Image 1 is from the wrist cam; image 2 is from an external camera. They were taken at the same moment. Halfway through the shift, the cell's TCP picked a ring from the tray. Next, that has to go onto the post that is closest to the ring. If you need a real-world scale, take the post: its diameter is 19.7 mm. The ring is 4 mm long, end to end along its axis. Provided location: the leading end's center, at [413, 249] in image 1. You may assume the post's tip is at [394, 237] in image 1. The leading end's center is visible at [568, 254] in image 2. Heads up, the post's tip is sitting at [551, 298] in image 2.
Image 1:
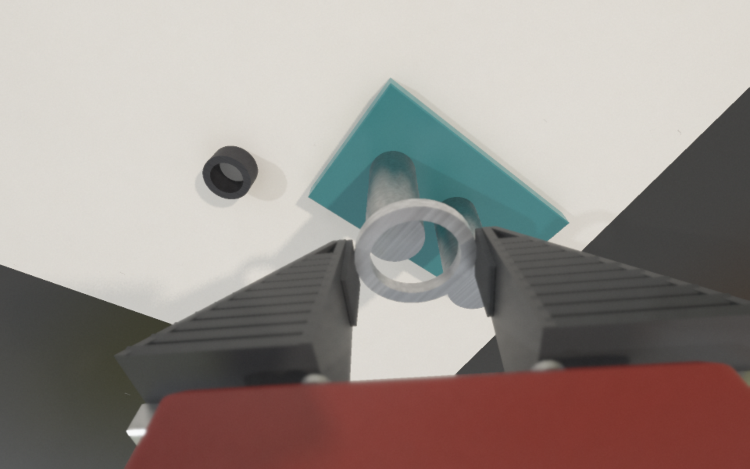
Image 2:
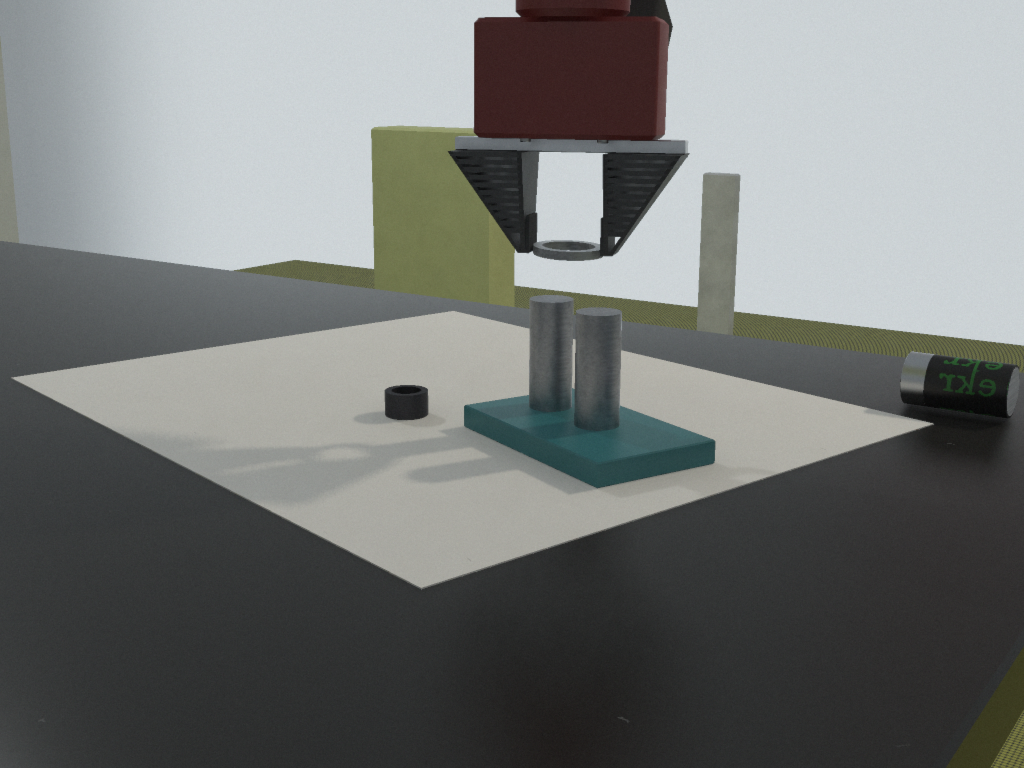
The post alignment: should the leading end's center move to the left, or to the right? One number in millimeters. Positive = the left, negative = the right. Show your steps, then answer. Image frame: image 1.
Leading end at [413, 249], post at [394, 237]
Gap along the axis ≈ 19.0 mm
Pushed straight on, it lands at [410, 214]
Its miss has a component of 17.2 px to the right
Scale that way ≈ 3.16 px/mm
Offset = 17.2 / 3.16 = 5.4 mm
Answer: 5.4
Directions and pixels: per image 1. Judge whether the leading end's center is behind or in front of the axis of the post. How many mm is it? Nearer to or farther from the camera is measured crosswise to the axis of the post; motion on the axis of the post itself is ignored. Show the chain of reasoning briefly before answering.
Image 1: leading end at [413, 249], post at [394, 237]
Image 2: leading end at [568, 254], post at [551, 298]
Let g be the gap along the axis, d the offset away from image 1's camera, and s the offset to the right in image 1
s ≈ 5.4 mm
In image 1 it looks 3.5 mm out along the axis: 0.56 g + 0.83 d - 0.03 s = 3.5
In image 2 it looks 19.9 mm out along the axis: 0.98 g - 0.17 d - 0.04 s = 19.9
Solving: g = 19.1 mm, d = -8.4 mm
Answer: In front, 8.4 mm
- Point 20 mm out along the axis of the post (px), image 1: [395, 277]
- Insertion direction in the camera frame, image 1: [0.02, -0.55, 0.83]
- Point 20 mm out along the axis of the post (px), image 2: [552, 254]
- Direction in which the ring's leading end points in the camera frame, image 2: [-0.03, 0.96, 0.27]
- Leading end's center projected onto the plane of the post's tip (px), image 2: [567, 296]
